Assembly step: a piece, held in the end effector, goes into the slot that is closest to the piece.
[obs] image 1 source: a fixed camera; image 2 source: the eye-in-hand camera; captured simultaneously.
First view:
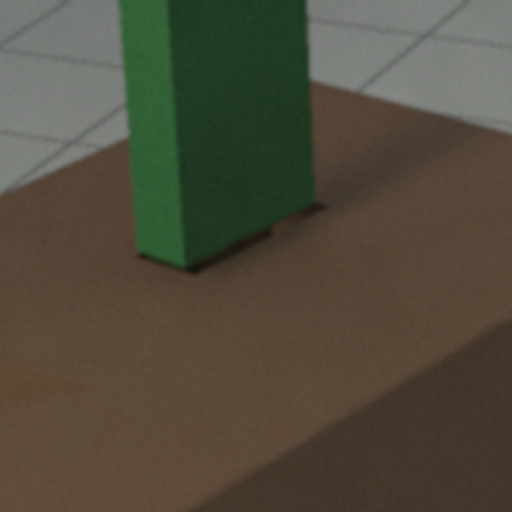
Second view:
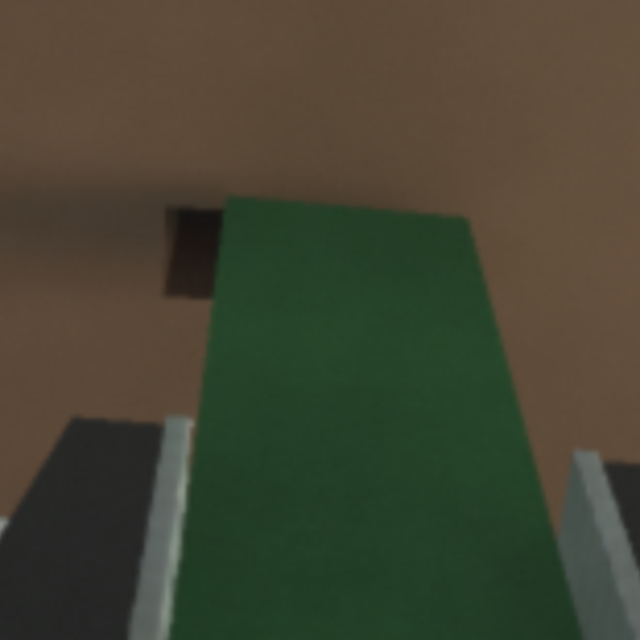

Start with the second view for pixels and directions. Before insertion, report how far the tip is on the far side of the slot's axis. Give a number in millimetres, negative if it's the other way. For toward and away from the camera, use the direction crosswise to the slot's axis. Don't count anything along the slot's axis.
-2.4
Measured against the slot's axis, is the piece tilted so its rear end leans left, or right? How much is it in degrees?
0.0°
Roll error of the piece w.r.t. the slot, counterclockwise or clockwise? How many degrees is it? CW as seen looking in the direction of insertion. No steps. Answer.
1.3° clockwise
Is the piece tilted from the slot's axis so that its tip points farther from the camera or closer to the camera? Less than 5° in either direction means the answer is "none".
none
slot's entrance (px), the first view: (234, 230)
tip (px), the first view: (228, 234)
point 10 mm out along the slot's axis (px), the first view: (229, 138)
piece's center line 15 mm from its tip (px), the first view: (220, 91)
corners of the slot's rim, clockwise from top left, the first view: (134, 256), (271, 188), (330, 205), (195, 275)
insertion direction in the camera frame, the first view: [0.00, 0.84, 0.54]
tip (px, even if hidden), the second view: (343, 239)
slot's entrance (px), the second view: (292, 260)
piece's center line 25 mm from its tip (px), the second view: (350, 348)
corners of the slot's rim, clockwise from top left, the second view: (166, 206), (423, 223), (414, 313), (162, 296)
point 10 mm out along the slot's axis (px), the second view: (291, 300)
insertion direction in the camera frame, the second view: [-0.01, -0.44, 0.90]
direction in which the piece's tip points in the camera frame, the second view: [-0.01, -0.44, 0.90]
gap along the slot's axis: 1.7 mm
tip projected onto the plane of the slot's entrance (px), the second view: (343, 232)
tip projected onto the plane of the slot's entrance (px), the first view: (229, 250)
